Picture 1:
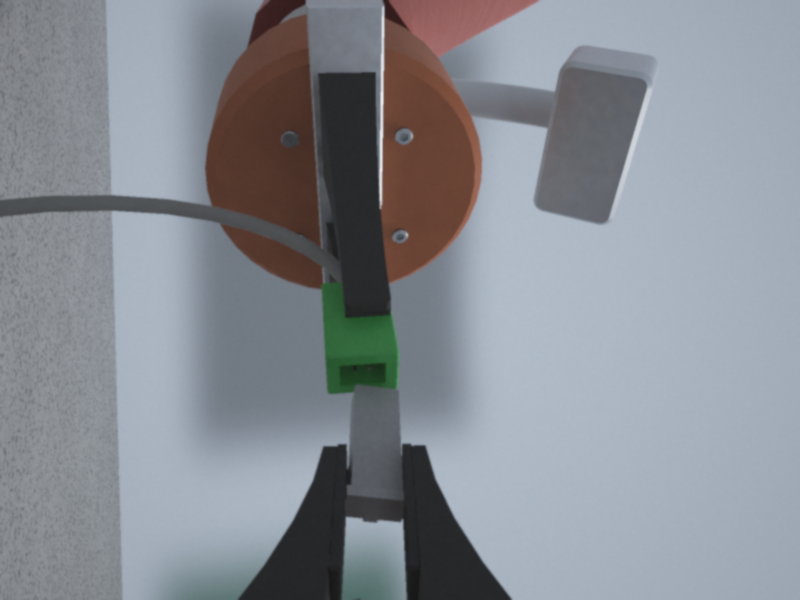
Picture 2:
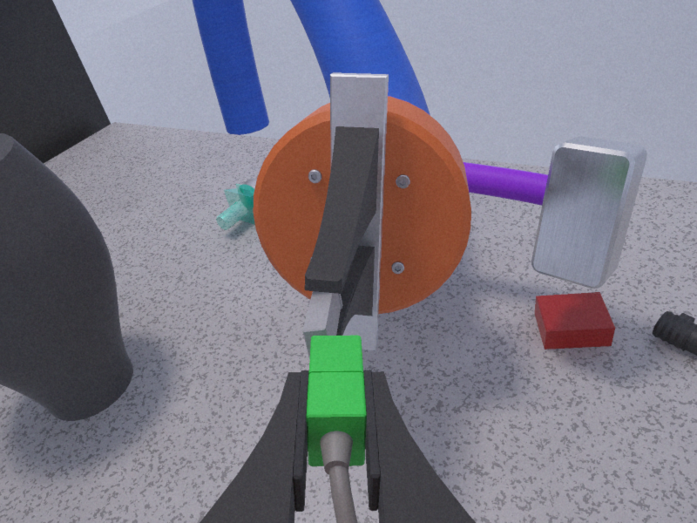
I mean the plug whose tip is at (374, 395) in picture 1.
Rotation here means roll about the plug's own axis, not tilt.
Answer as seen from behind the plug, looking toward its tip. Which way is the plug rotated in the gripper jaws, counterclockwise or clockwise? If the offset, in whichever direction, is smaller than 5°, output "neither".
clockwise

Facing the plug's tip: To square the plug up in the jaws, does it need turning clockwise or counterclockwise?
clockwise

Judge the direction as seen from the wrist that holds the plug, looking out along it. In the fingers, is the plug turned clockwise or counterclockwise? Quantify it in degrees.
clockwise, 10°
